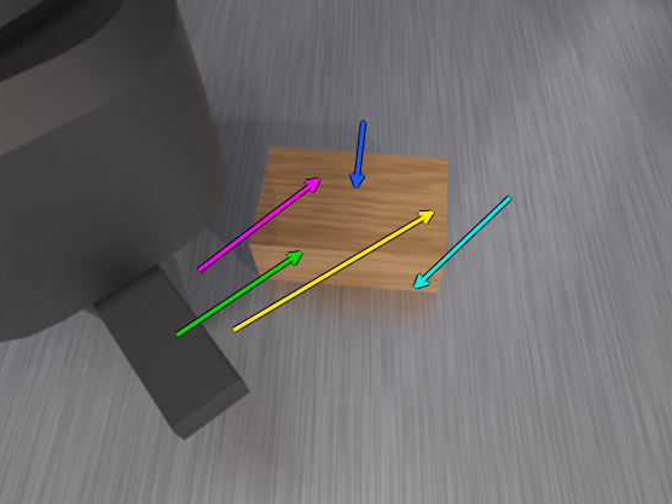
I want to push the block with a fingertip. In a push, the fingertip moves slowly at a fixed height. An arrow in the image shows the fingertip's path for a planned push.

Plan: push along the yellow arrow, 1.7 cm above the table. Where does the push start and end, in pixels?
From (234, 329) to (431, 213)

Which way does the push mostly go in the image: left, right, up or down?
right

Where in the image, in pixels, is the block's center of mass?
(353, 219)

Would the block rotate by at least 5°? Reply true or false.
true
